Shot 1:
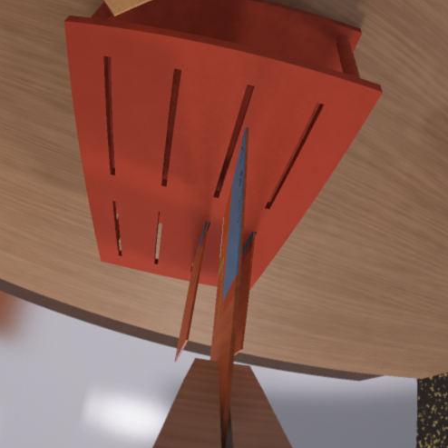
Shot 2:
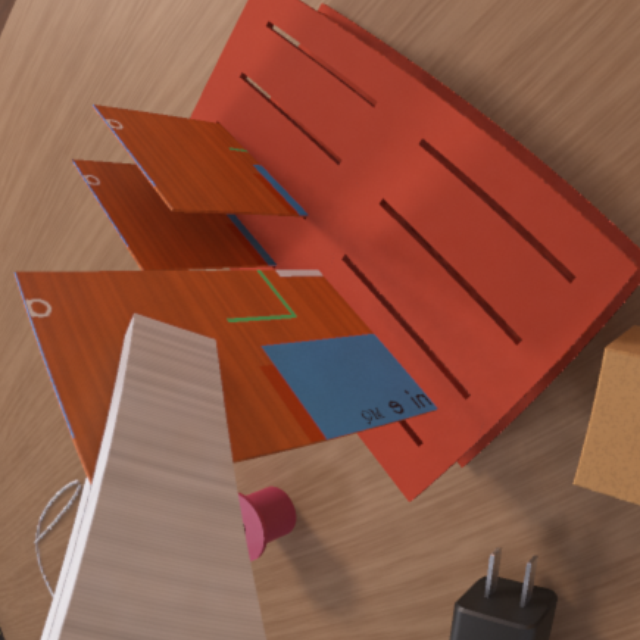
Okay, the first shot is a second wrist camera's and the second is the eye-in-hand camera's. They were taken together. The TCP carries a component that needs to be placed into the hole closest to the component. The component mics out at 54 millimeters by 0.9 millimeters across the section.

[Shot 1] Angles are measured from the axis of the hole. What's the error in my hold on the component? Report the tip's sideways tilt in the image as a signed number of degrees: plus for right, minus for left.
-3°
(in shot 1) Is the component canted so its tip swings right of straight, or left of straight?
Left
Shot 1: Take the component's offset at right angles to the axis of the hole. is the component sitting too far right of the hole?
yes
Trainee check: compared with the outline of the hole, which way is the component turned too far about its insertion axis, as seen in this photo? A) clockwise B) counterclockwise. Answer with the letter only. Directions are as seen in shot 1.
B
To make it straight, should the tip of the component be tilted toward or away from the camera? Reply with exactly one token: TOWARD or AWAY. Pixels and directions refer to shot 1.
AWAY
